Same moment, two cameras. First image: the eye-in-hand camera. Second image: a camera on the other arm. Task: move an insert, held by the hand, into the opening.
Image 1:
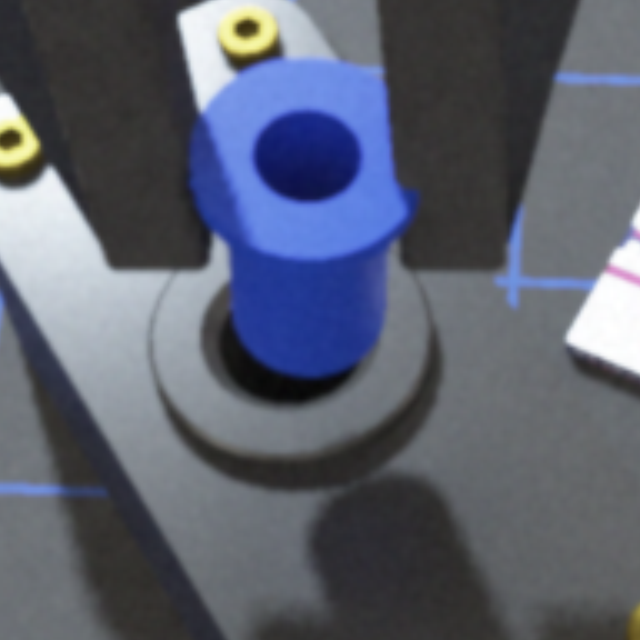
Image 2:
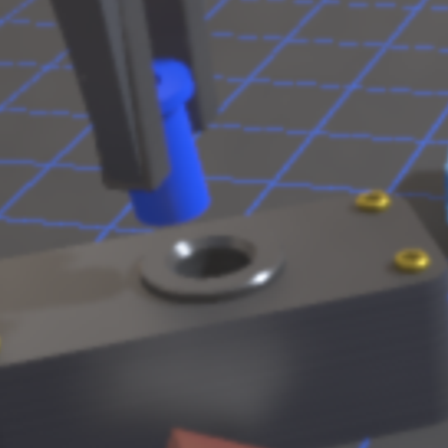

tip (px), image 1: (309, 308)
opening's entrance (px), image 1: (290, 332)
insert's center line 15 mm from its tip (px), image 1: (308, 197)
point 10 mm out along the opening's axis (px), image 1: (276, 259)
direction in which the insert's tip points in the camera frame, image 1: [-0.09, 0.36, 0.93]
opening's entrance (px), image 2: (211, 256)
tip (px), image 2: (172, 206)
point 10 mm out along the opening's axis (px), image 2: (201, 196)
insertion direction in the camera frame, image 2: [0.03, 0.79, 0.61]
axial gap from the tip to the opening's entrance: 9 mm
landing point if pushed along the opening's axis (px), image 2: (182, 262)
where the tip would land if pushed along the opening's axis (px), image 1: (320, 374)
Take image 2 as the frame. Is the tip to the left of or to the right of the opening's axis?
left
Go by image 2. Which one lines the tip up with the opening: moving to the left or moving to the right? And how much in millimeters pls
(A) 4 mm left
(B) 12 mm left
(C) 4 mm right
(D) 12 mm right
C
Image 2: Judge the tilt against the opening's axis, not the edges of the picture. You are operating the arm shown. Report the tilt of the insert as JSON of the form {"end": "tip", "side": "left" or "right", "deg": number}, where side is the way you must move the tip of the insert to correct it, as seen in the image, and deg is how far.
{"end": "tip", "side": "left", "deg": 5.4}
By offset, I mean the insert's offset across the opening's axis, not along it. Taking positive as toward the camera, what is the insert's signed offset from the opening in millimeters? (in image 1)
+4 mm
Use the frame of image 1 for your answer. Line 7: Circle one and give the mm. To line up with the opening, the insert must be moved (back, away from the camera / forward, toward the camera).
Back, away from the camera, 4 mm
